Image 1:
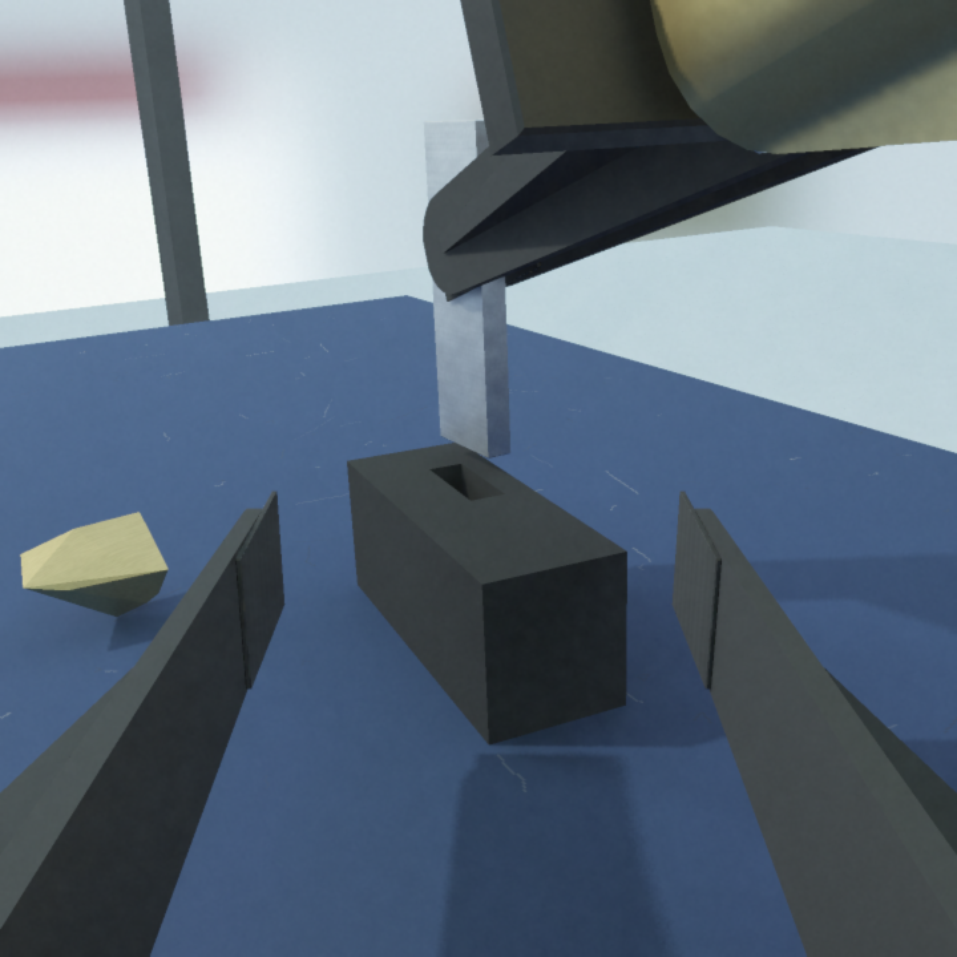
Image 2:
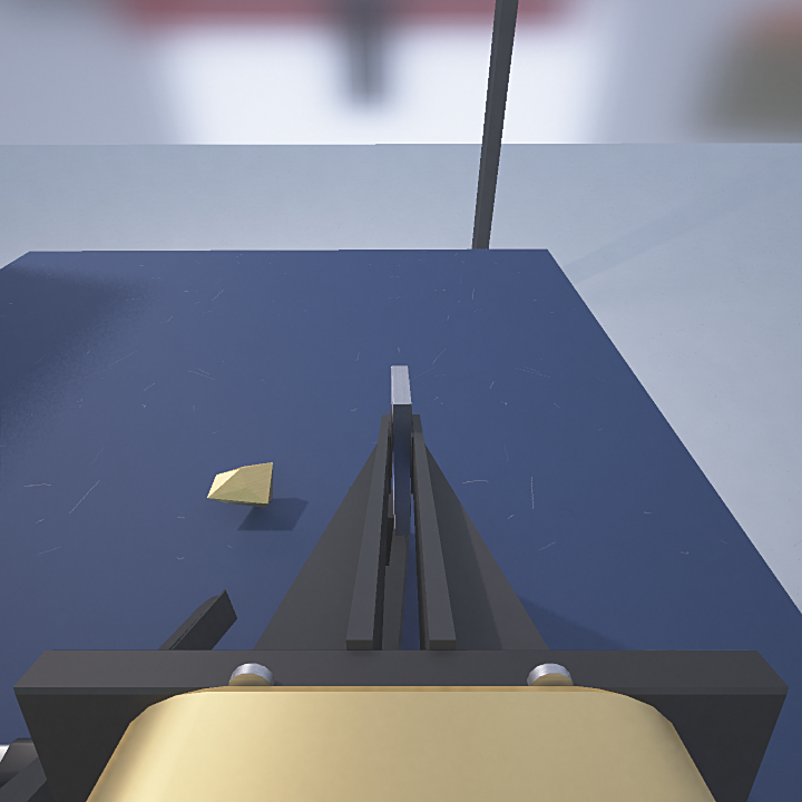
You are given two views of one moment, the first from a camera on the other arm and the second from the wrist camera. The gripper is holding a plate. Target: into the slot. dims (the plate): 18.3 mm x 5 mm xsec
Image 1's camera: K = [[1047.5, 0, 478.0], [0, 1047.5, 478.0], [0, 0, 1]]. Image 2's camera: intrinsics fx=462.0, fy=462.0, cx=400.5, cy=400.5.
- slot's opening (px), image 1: (465, 481)
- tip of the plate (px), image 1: (474, 444)
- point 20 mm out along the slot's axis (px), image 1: (460, 377)
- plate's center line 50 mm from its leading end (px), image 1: (463, 180)
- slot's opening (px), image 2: (382, 540)
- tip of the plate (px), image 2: (400, 514)
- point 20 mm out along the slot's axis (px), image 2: (380, 504)
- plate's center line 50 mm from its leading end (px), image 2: (400, 411)
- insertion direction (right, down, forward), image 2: [0.00, 0.78, 0.63]
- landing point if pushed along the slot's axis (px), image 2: (400, 521)
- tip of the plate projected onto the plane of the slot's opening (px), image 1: (475, 463)
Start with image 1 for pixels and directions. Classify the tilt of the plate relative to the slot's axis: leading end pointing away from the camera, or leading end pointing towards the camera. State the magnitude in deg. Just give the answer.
0°
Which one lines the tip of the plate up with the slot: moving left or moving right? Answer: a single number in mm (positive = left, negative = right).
2.0
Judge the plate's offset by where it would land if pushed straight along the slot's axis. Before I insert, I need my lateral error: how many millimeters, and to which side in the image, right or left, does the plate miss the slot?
2.0 mm, right
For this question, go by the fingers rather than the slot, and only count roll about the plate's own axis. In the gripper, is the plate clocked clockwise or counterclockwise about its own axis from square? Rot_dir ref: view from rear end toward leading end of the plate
counterclockwise
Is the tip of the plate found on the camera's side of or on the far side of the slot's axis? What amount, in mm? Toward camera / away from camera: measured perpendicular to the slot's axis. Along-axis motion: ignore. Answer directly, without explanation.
far side, 10.5 mm
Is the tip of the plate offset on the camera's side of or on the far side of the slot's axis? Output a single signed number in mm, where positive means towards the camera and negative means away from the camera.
-10.5
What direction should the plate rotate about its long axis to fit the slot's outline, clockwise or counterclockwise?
clockwise
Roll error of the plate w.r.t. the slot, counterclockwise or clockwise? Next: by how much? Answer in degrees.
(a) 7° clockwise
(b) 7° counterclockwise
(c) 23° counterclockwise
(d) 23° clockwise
b
